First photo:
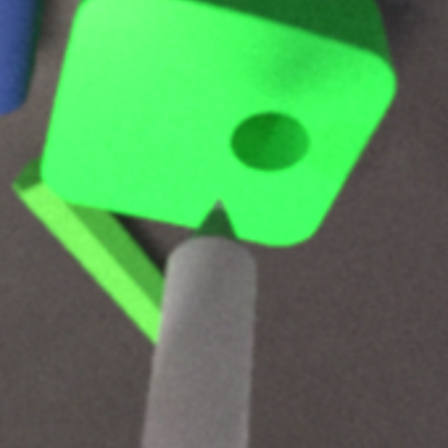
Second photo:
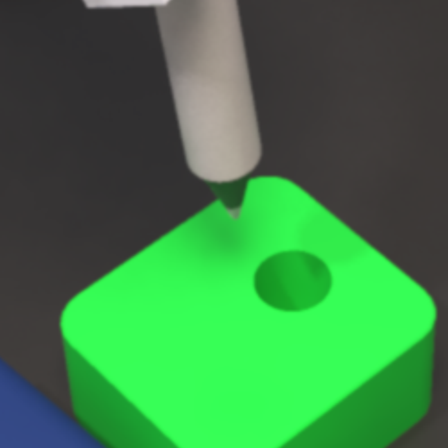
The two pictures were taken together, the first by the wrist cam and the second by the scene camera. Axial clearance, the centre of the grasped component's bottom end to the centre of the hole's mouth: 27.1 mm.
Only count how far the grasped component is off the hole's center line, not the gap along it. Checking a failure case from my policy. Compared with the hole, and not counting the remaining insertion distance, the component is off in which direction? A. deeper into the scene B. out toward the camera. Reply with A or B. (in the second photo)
B
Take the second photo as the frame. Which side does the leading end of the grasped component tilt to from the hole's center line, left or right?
right
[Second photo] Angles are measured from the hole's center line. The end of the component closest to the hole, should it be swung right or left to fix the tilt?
It should be swung left.
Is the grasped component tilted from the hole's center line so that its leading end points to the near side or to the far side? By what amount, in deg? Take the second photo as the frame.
0 deg
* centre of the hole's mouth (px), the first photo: (269, 142)
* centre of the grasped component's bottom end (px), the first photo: (219, 201)
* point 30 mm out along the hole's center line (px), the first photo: (274, 239)
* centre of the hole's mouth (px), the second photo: (292, 280)
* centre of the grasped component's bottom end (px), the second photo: (235, 216)
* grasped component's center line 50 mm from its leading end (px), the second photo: (203, 42)
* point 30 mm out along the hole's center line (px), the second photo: (290, 186)
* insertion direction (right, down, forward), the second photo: [0.00, 0.70, 0.71]
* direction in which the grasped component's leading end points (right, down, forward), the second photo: [0.09, 0.70, 0.71]
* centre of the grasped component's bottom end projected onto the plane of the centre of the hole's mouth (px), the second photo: (239, 300)
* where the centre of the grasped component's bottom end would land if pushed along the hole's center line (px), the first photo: (220, 116)
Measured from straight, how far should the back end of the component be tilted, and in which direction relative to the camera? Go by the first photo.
4°, away from the camera
